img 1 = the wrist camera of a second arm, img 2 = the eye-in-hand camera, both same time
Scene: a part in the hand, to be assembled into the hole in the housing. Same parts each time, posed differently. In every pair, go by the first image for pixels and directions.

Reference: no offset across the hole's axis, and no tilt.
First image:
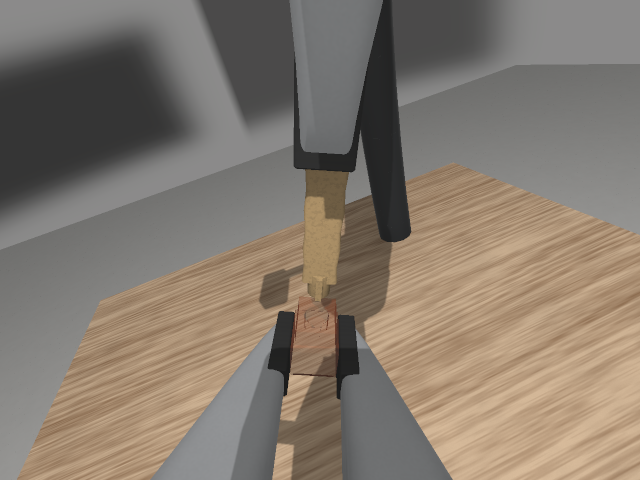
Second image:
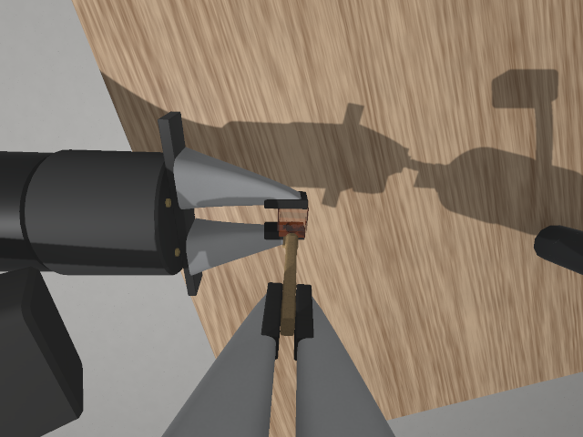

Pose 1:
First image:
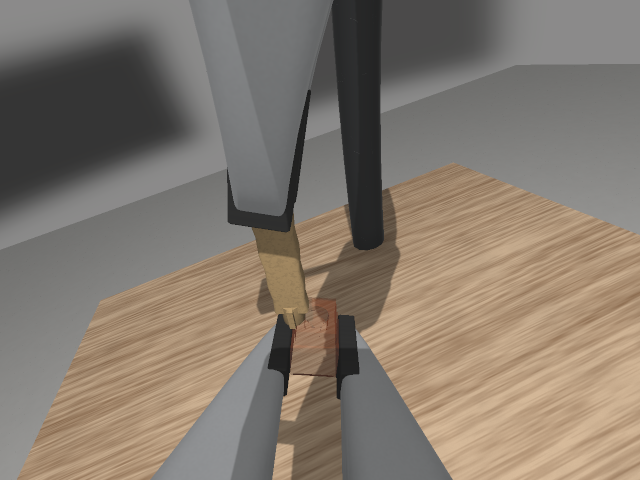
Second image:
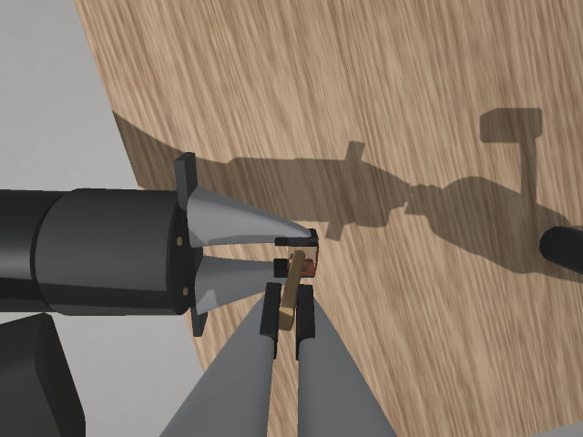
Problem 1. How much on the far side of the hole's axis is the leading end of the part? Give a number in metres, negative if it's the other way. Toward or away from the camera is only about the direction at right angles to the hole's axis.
-0.002
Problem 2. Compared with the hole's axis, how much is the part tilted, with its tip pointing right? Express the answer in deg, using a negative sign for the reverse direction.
8
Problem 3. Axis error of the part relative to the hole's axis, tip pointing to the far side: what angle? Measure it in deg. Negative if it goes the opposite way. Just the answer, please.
5
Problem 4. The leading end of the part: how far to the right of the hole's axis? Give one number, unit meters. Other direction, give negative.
-0.008
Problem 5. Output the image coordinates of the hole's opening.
(316, 314)
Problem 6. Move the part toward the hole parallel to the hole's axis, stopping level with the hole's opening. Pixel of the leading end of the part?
(294, 318)

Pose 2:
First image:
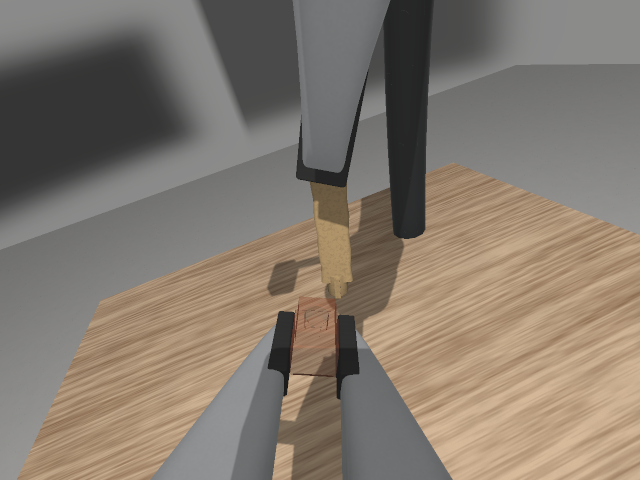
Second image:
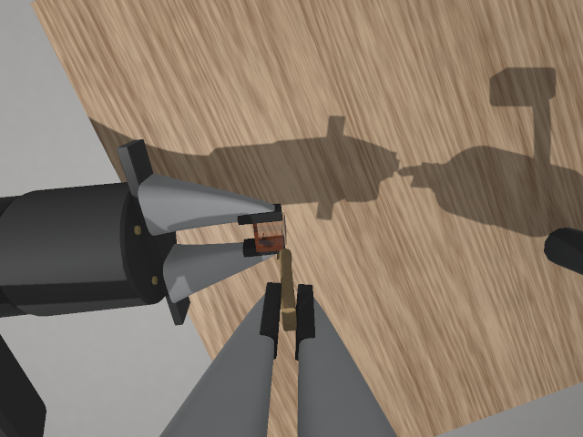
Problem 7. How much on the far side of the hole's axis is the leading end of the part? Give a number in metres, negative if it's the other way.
0.010
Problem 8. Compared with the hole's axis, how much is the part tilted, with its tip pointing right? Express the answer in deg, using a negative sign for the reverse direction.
9
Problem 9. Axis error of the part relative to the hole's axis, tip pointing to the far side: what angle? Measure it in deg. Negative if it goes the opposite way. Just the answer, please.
-3
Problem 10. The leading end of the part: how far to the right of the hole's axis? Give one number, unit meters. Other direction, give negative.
0.007
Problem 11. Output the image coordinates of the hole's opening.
(316, 314)
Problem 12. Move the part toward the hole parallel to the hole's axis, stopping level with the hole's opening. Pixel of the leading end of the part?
(337, 296)
